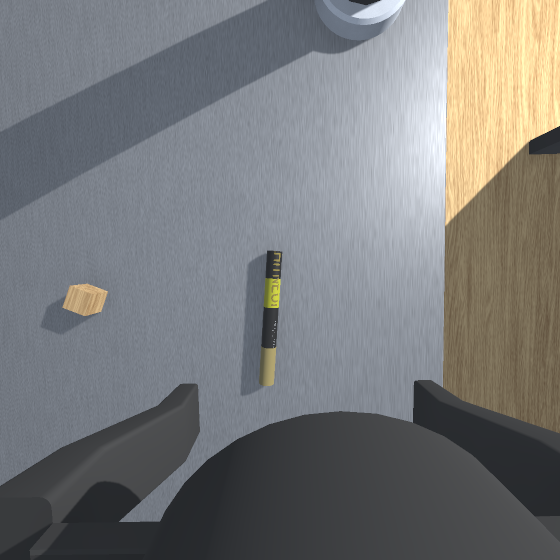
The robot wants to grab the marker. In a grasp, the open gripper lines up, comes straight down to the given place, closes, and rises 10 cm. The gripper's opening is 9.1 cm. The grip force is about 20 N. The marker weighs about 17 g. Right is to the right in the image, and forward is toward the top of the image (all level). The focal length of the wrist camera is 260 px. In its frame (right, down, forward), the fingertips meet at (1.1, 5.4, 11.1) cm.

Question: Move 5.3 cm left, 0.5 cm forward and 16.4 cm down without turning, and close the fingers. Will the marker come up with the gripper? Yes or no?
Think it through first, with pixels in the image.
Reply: Open fingertips: (197, 316) and (283, 315)
Their height above the table: 0.7 cm
Way in: clear.
The fingers overlap it by 0.9 cm from their tips.
Width at the pads: 1.5 cm
Once gripped, the pads press on it head-on.
Weight: about 17 g
Center of mass: (270, 318), 0.3 cm horizontally from the middle of where it's gripped
The pads can hold that.
Answer: Yes

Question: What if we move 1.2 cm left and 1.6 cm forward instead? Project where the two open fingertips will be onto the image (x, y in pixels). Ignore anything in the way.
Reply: (169, 371) and (385, 368)

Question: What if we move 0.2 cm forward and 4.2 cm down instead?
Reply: (221, 365) and (376, 363)
